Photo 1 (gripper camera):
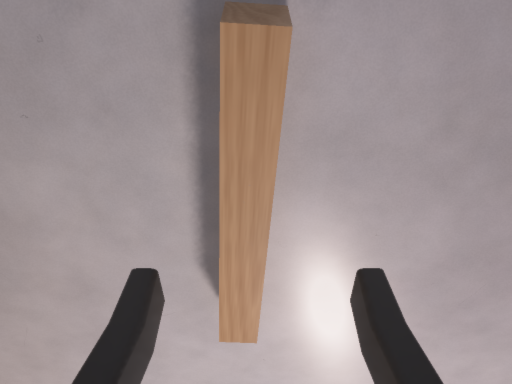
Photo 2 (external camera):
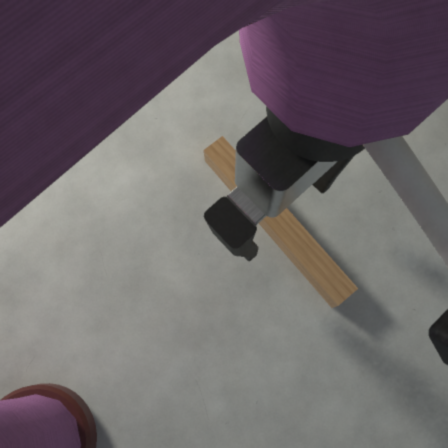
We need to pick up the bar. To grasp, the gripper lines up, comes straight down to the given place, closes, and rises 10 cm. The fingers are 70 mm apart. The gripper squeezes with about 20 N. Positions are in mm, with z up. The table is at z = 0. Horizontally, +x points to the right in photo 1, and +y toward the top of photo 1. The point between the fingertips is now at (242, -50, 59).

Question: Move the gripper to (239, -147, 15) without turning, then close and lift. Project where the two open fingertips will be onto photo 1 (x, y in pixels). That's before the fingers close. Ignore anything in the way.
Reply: (194, 329) and (309, 329)

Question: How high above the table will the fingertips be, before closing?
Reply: 15 mm

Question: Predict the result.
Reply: It's held firmly, and lifts cleanly.
